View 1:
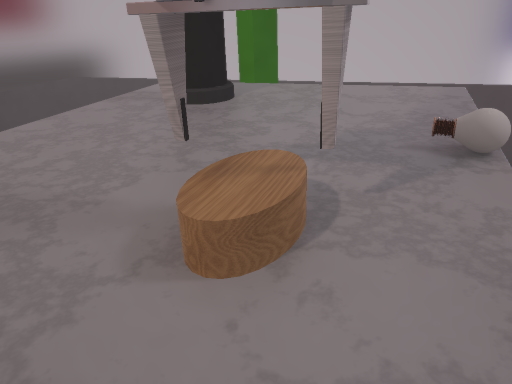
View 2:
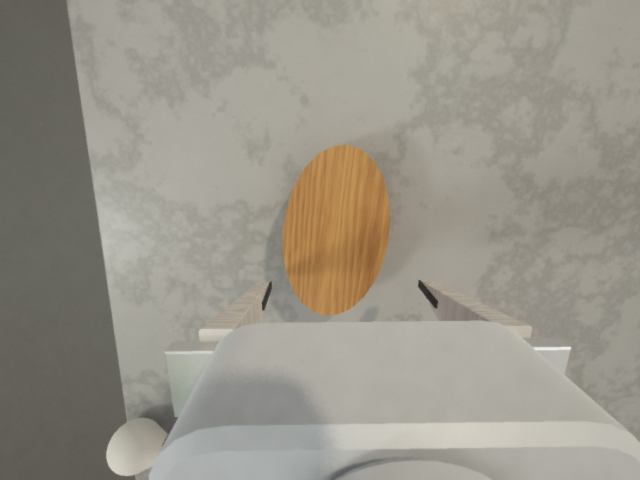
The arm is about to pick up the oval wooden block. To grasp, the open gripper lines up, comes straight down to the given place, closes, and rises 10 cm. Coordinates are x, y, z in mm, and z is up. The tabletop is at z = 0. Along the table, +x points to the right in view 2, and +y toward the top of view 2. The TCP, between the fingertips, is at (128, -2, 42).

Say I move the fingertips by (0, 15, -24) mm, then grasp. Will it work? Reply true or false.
true
